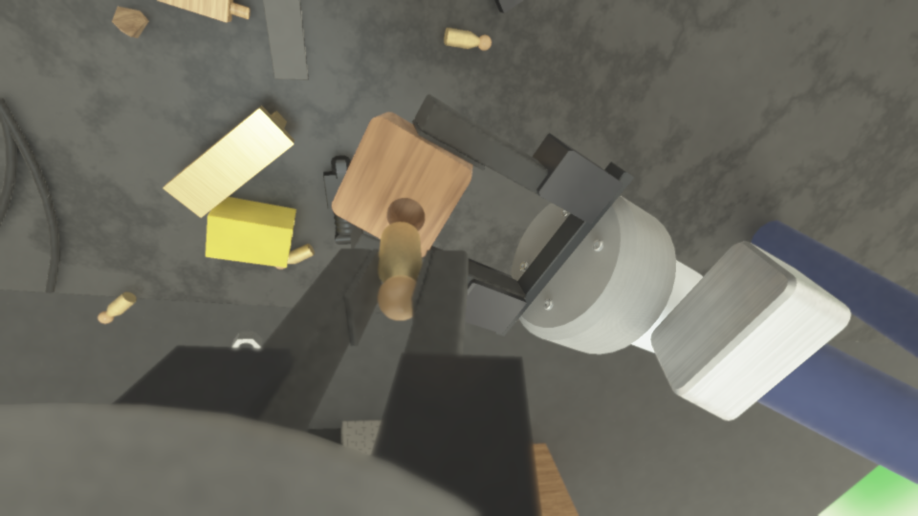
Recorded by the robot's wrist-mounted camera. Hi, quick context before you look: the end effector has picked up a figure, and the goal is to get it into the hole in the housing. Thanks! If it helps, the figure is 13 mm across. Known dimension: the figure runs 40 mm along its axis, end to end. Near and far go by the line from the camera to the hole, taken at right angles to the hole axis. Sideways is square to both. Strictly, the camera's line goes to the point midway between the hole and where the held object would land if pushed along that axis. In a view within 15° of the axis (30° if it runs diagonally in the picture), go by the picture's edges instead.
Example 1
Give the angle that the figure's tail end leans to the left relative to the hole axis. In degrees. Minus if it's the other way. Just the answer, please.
-11.4
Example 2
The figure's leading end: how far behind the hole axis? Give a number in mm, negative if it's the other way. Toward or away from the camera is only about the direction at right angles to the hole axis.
2.8
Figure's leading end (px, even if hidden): (400, 239)
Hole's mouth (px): (405, 216)
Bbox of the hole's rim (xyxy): [386, 197, 425, 234]
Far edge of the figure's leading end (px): (393, 253)
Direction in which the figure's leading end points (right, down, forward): [-0.12, -0.49, 0.86]
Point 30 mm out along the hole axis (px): (387, 249)
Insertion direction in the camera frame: [0.06, -0.41, 0.91]
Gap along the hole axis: 13.1 mm
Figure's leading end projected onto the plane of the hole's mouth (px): (407, 225)
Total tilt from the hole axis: 11.4°
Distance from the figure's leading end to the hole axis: 3.4 mm
